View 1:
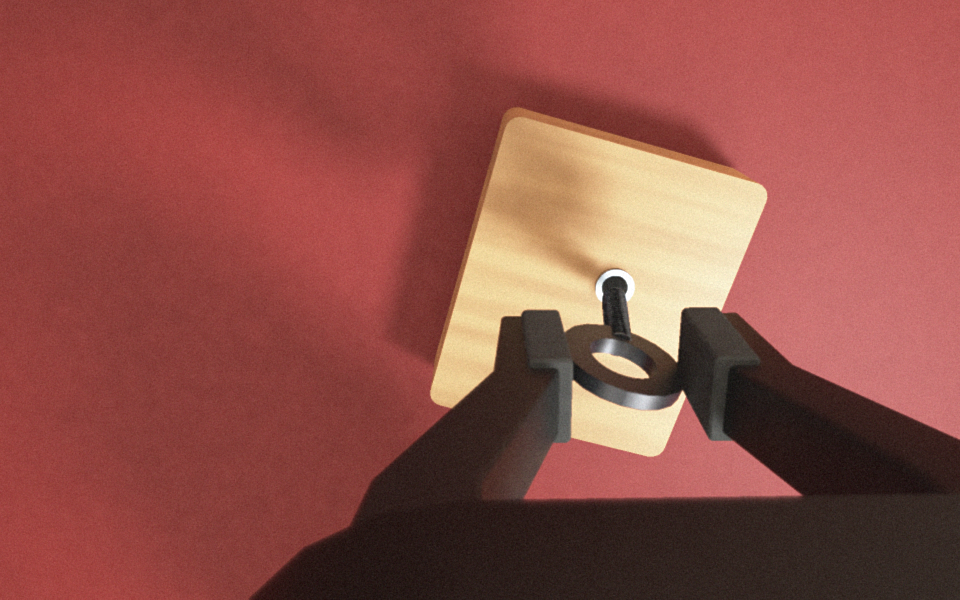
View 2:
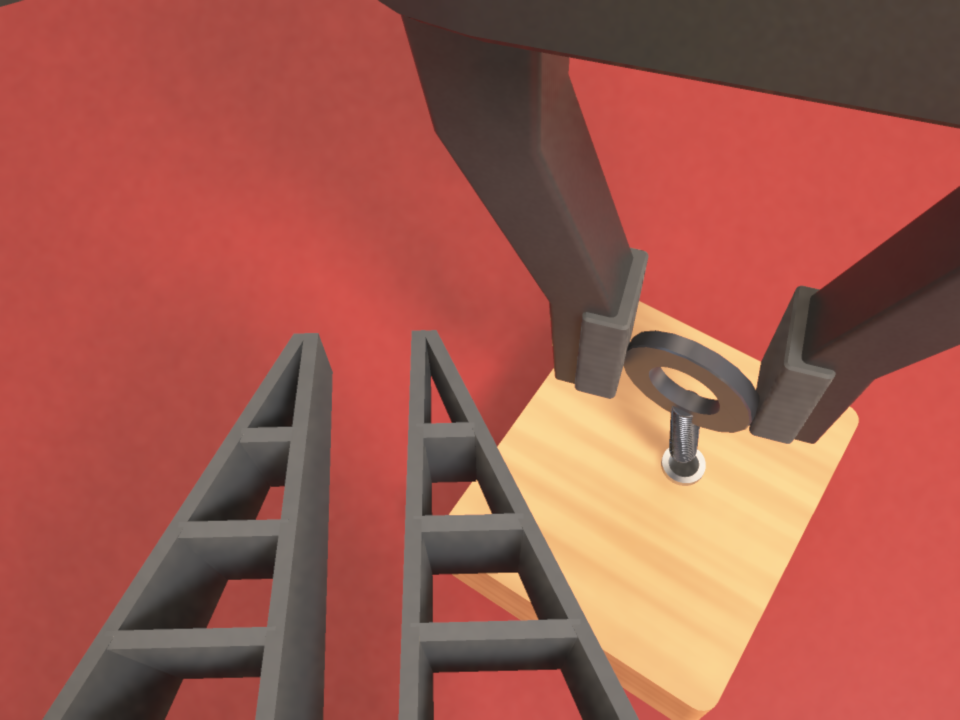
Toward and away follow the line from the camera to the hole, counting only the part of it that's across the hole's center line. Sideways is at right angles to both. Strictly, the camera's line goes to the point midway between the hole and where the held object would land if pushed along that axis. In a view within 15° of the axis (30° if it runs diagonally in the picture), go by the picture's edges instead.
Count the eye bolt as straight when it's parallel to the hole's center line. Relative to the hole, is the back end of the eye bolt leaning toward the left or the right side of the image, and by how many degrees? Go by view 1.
Toward the left side, 8 degrees
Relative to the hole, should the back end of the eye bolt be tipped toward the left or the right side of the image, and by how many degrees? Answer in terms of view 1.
Toward the right side, 8 degrees
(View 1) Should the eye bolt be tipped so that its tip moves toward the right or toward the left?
Its tip should move toward the left.
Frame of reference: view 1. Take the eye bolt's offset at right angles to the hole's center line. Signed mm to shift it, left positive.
-1.2 mm
